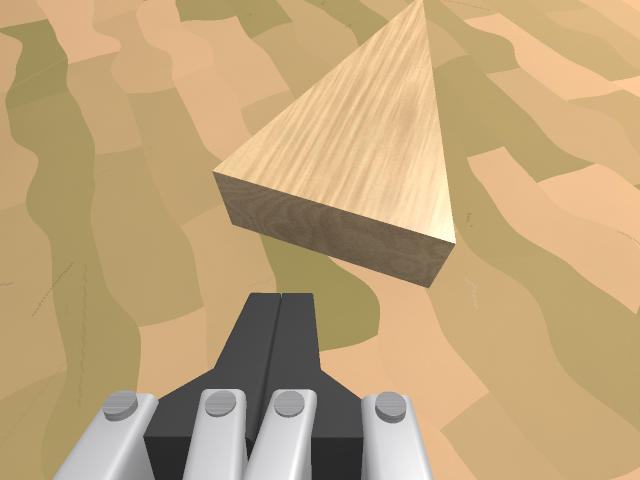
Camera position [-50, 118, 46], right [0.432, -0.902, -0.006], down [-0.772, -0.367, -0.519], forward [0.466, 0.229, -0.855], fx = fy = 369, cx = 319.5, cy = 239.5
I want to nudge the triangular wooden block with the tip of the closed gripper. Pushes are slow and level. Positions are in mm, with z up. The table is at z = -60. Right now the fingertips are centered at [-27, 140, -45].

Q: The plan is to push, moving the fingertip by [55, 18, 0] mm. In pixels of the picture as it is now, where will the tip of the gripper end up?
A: [315, 157]

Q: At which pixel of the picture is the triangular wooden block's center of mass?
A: [364, 144]

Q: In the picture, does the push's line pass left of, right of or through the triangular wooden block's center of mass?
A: Left of it

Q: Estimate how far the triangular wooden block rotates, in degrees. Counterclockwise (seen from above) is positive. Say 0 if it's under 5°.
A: -10

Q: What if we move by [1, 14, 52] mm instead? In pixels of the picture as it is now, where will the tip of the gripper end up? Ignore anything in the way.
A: [169, 160]
